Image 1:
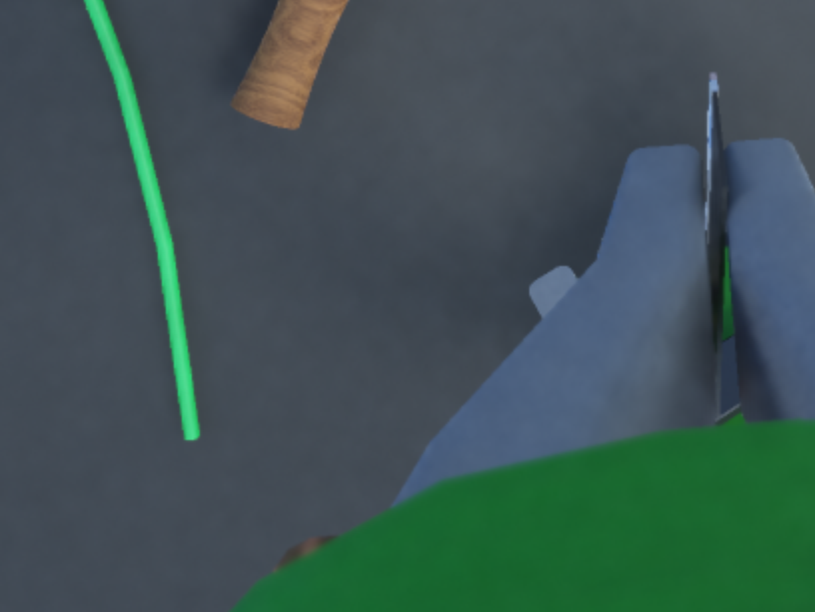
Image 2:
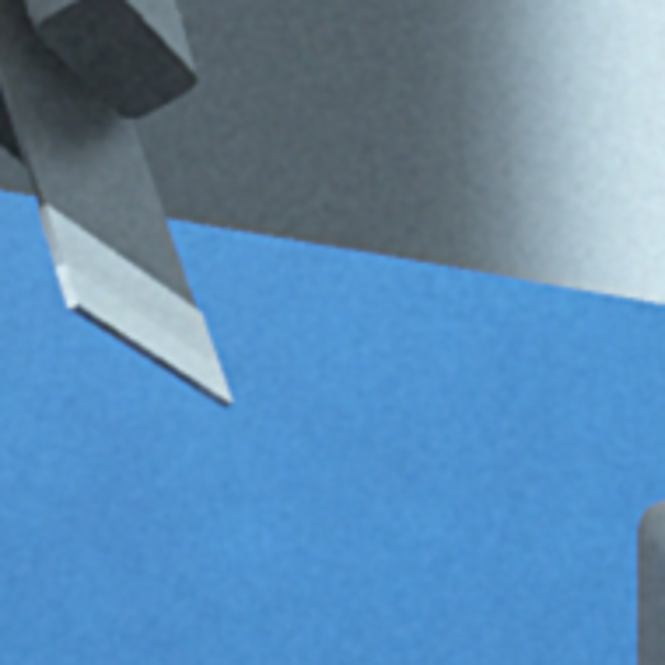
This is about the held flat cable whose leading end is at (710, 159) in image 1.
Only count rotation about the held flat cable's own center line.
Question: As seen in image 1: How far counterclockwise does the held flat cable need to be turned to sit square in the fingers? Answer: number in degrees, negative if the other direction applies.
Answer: +5
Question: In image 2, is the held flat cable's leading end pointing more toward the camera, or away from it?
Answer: Toward
